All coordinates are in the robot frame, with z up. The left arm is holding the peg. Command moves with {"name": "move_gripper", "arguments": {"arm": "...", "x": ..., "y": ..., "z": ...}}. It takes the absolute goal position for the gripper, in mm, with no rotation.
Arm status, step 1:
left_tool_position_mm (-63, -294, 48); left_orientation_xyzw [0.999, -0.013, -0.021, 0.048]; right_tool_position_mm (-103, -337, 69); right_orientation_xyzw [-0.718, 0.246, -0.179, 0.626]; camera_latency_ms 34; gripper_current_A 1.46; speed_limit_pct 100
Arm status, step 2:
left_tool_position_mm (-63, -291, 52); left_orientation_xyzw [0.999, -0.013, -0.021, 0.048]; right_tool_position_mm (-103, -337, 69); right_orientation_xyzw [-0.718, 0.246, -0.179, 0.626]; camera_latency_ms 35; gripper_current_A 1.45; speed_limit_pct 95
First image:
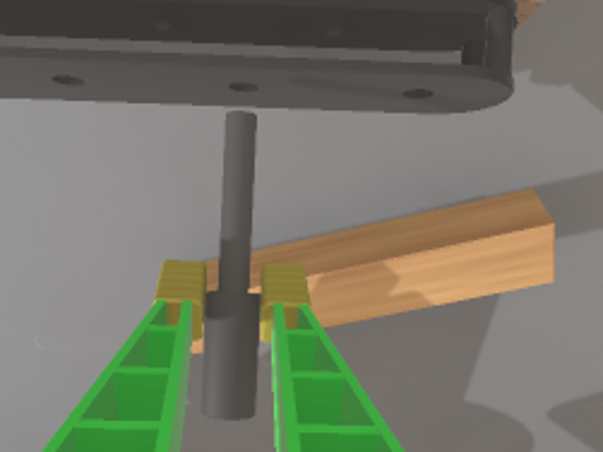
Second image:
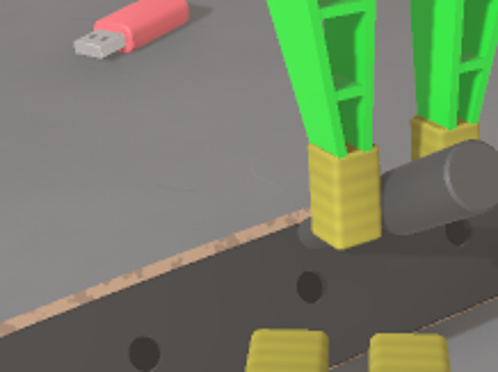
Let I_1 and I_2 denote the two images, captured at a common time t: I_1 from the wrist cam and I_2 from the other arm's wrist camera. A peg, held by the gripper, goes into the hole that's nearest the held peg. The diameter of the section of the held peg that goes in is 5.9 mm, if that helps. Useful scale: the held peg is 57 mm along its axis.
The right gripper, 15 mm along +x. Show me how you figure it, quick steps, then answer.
Now at (-103, -337, 69)
Move by (15, 0, 0)
x: -103 + 15 = -88
y: -337 + 0 = -337
z: 69 + 0 = 69
So: {"name": "move_gripper", "arguments": {"arm": "right", "x": -88, "y": -337, "z": 69}}
